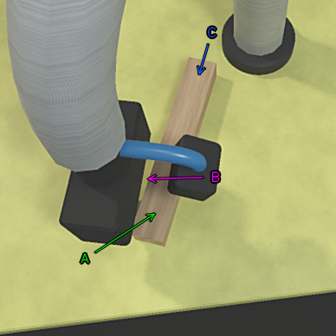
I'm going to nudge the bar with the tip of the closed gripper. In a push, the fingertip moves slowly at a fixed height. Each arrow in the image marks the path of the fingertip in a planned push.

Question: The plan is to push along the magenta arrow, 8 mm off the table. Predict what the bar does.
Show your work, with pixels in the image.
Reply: The push goes from [202, 177] to [148, 178].
In the image, it goes mostly left.
The center of mass is at [177, 147].
The push's line passes below the center of mass.
Pushing left, below the center of mass, turns it clockwise.
Answer: It slides, and turns clockwise by about 25° (seen from above).
